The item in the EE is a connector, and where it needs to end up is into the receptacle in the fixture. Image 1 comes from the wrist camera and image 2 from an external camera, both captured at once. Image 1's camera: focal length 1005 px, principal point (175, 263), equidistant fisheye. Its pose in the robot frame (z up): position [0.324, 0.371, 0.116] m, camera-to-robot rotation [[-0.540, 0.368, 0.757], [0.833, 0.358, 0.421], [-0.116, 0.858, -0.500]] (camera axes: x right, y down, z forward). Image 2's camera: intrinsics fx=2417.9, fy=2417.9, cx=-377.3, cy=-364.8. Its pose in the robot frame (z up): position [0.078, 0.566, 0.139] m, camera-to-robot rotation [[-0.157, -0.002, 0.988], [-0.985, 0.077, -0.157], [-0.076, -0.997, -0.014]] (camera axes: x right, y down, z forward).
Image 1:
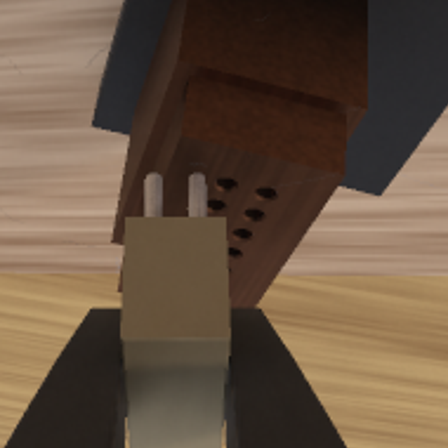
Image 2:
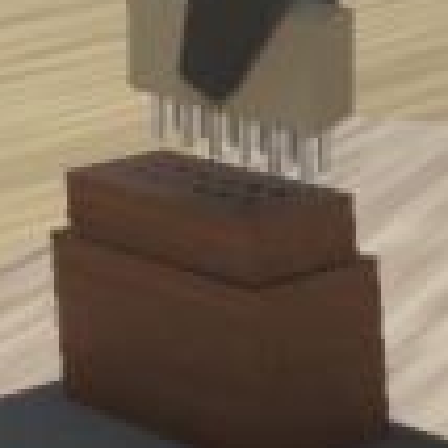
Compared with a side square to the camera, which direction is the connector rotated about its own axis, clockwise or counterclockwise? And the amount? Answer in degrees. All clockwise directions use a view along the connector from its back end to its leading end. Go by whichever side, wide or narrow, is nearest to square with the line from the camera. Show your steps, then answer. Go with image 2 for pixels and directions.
Across its leading end, its midline runs from (168, 132) to (315, 175)
Square to the camera, that would run from (153, 150) to (328, 156)
So it's rolled about 33° clockwise
So: Clockwise, 33°

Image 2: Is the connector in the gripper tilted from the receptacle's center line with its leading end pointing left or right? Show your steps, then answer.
Leading end at (239, 153)
10 mm back along its center line: (238, 90)
If it were straight, that would be at (235, 87)
The difference has a component of 3.3 px right
At about 6.89 px/mm, that's 3.3 / 6.89 = 0.5 mm
Its back end leans asin(0.5 / 10) = 3° that way, so its leading end points left
So: Left

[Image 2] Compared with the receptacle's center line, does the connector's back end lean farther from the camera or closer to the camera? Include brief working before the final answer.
If it were straight, the connector would be seen about 76° from end-on
It's seen about 66° from end-on
Its back end leans 76 - 66 = 10° closer to the camera, so its leading end points farther from the camera
So: Closer

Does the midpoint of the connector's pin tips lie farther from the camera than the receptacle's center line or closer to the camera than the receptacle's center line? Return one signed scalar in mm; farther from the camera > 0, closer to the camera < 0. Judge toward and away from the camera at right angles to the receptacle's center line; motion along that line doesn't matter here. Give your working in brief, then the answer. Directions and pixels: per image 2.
Image 2: leading end at (239, 153), receptacle at (203, 181)
Image 1: leading end at (175, 246), receptacle at (218, 240)
Let g be the gap along the axis, d the offset away from image 2's camera, and s the offset to the right in image 2
s ≈ 5.6 mm
In image 2 it looks 4.0 mm out along the axis: 0.97 g + 0.24 d = 4.0
In image 1 it looks -5.4 mm across the axis (right is positive): -0.81 d - 0.59 s = -5.4
Solving: g = 3.5 mm, d = 2.6 mm
So: 2.6

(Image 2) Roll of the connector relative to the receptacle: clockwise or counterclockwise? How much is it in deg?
Counterclockwise, 14°

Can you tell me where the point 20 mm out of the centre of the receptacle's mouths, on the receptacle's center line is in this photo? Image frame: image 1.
(202, 378)

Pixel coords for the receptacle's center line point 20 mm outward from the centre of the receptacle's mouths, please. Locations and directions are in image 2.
(194, 48)

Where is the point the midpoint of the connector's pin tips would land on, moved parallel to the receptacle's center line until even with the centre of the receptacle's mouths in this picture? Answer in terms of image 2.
(241, 176)

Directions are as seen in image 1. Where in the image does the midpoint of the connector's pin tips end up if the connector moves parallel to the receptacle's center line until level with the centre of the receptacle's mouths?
(178, 223)

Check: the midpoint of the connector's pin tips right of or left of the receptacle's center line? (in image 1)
Left

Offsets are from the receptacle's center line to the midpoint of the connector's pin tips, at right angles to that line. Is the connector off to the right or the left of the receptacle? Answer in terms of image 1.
It's off to the left.

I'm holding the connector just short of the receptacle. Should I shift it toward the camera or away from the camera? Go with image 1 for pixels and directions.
I should shift it away from the camera.

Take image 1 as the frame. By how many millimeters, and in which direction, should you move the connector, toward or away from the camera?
2.8 mm away from the camera
